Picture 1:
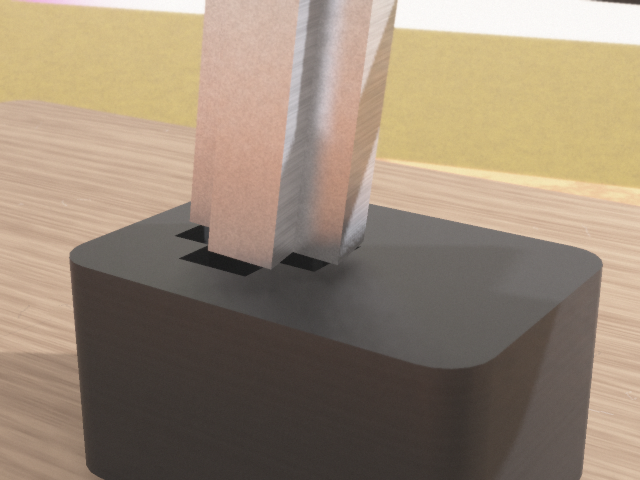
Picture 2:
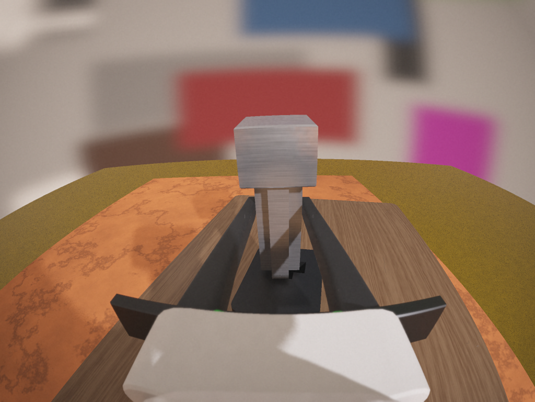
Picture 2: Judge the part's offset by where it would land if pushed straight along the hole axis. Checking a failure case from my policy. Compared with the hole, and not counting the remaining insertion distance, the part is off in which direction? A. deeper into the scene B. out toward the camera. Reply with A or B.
B
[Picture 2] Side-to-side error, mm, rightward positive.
-5 mm
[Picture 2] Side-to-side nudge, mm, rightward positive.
5 mm
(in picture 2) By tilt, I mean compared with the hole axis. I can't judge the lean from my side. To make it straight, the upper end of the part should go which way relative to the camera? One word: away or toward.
away
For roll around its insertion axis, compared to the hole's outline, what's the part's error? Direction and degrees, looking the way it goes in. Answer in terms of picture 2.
Counterclockwise 11°
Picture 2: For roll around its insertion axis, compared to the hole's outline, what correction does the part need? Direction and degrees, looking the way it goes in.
Clockwise 11°
